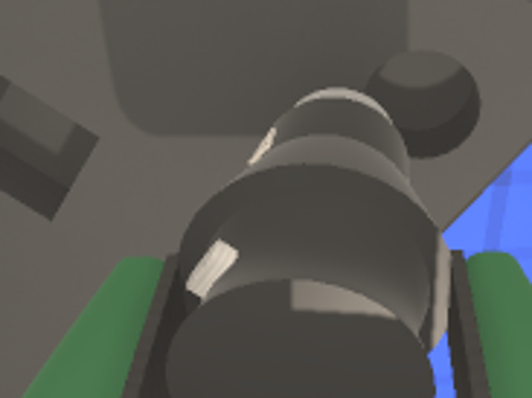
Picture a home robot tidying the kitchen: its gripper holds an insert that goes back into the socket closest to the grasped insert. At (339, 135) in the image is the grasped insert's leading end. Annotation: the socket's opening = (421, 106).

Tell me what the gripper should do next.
Move the insert 13 mm right and 4 mm closer to the camera. Then push it straight in.
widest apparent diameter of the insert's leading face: 95 px
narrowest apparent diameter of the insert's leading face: 86 px
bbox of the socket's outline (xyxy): [361, 50, 480, 159]
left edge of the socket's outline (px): (361, 107)
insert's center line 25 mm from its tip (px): (326, 215)
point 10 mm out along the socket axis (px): (425, 133)
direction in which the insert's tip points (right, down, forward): [0.05, -0.56, 0.83]
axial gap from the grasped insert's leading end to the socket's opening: 1 mm
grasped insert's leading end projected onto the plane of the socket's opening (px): (339, 132)
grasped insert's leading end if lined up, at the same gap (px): (422, 109)
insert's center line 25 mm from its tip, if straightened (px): (331, 220)
